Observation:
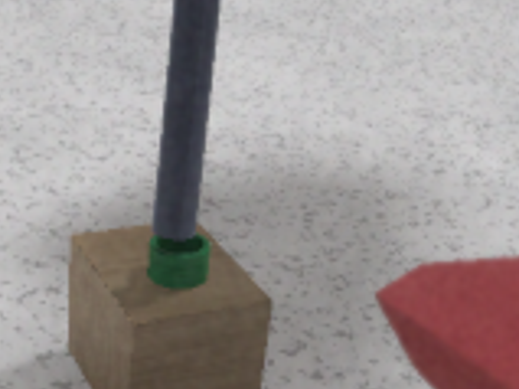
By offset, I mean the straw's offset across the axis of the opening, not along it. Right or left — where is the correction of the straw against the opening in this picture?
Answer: Right

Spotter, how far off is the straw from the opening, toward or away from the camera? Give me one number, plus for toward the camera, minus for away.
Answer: +5 mm

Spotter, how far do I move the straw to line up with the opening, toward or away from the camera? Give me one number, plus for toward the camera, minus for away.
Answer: -5 mm

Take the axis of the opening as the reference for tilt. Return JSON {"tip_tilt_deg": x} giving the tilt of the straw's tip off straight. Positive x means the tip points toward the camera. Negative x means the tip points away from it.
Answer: {"tip_tilt_deg": 8}

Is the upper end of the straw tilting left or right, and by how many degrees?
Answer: Right, 2 degrees

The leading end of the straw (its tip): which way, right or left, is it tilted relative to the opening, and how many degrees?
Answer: Left, 2°
